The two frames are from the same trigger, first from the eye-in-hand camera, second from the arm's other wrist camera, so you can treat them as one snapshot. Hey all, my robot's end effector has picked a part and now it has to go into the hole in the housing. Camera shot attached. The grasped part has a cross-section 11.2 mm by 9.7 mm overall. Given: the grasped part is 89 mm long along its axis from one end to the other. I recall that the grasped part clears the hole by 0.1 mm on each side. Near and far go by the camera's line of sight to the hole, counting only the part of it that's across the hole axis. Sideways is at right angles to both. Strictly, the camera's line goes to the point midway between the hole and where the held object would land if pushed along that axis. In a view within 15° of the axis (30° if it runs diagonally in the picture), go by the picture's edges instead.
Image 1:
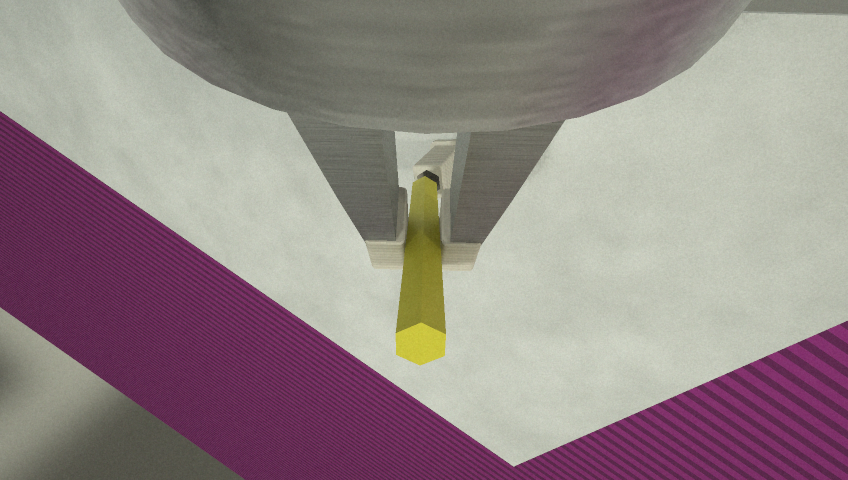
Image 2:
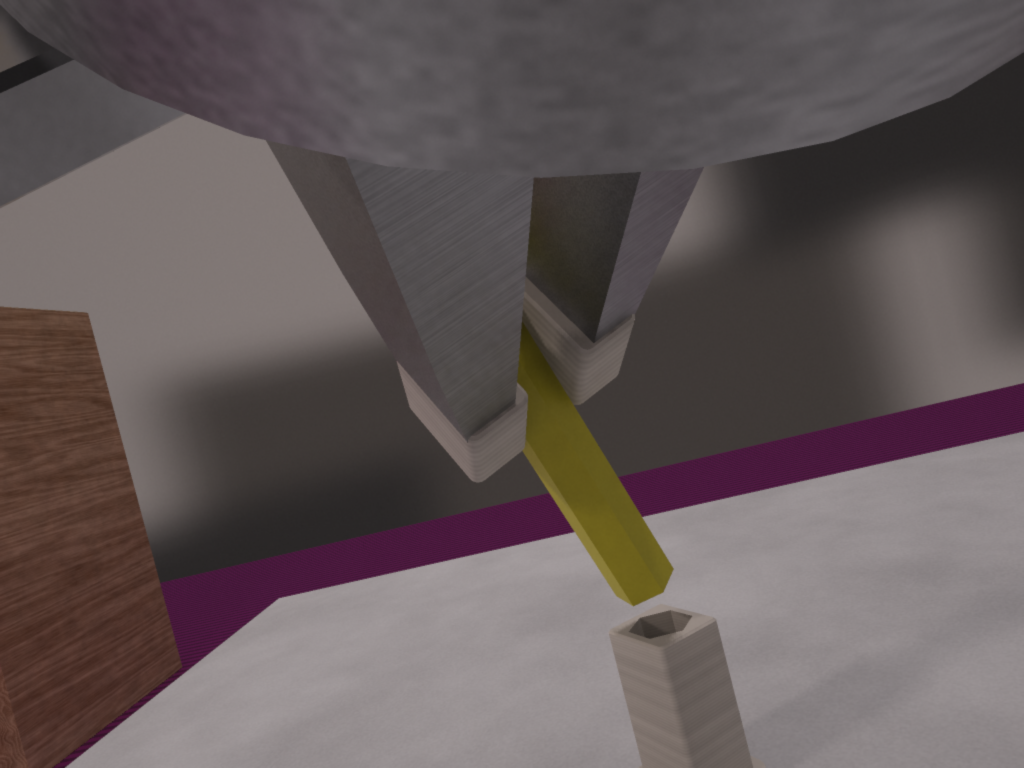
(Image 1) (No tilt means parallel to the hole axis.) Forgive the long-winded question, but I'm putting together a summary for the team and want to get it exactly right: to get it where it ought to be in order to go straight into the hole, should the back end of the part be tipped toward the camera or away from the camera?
Away

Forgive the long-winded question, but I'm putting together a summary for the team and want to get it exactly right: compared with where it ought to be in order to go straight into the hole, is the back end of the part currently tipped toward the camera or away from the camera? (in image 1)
Toward

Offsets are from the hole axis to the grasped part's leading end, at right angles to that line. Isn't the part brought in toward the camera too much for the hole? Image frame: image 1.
Yes

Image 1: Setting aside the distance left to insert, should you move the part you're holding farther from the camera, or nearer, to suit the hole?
Farther

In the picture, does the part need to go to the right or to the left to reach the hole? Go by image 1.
It needs to go to the left.

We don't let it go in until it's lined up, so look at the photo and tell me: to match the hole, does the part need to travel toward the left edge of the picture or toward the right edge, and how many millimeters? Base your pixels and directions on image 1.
Toward the left edge, 0.6 mm

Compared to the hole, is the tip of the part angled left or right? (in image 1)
Left.

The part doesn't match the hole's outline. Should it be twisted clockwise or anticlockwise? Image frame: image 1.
anticlockwise

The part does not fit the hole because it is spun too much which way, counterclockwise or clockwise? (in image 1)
clockwise
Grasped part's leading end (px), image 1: [424, 189]
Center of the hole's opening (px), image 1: [428, 182]
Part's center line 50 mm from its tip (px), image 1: [423, 248]
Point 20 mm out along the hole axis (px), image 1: [409, 203]
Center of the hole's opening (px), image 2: [660, 623]
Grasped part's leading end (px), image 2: [644, 582]
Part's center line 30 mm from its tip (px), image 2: [557, 444]
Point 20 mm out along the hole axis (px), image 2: [632, 513]
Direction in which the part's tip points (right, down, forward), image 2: [0.52, 0.82, 0.24]
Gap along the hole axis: 8.1 mm
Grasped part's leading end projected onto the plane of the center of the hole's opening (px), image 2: [656, 627]
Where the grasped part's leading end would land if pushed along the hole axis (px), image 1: [431, 181]
